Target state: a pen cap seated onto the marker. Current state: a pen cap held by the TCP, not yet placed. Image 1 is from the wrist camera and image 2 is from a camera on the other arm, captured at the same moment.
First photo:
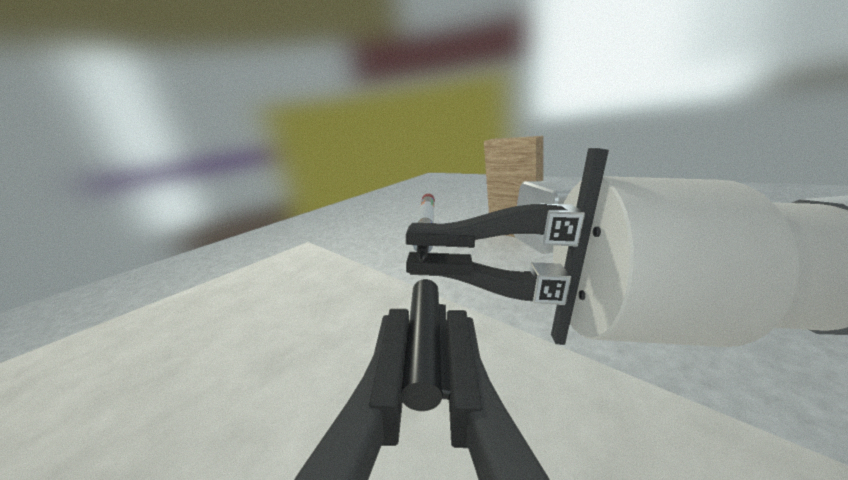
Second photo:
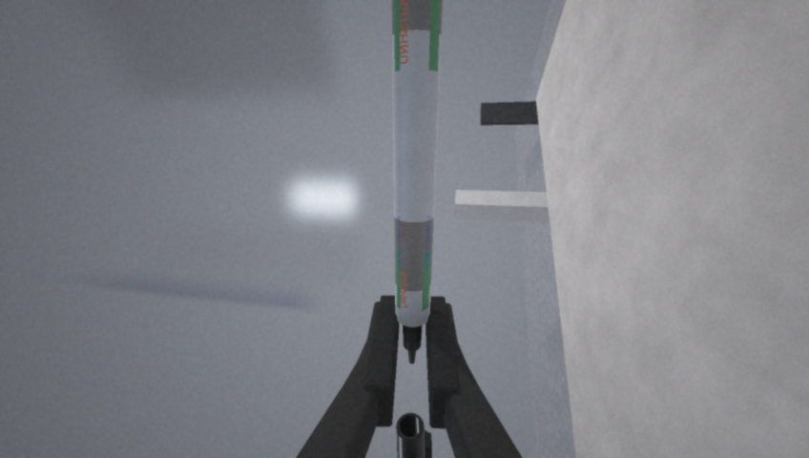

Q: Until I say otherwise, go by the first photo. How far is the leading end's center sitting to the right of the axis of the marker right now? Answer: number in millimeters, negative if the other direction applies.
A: 3.1
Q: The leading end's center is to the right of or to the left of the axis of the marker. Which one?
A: right
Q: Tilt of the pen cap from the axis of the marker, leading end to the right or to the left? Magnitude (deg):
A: left, 1 degree
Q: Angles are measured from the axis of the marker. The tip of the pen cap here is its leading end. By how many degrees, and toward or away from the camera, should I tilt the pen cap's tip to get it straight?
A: 3 degrees, away from the camera.
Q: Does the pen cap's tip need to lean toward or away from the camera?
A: It needs to lean away from the camera.
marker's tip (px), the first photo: (421, 260)
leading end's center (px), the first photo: (425, 289)
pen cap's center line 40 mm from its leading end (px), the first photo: (422, 371)
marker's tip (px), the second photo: (411, 361)
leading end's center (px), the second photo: (410, 425)
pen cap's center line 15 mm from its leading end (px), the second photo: (411, 452)
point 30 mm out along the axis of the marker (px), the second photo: (411, 421)
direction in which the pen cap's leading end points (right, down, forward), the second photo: [-0.04, -0.94, -0.34]
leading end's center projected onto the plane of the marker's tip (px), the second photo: (410, 369)
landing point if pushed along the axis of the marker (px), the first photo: (427, 260)
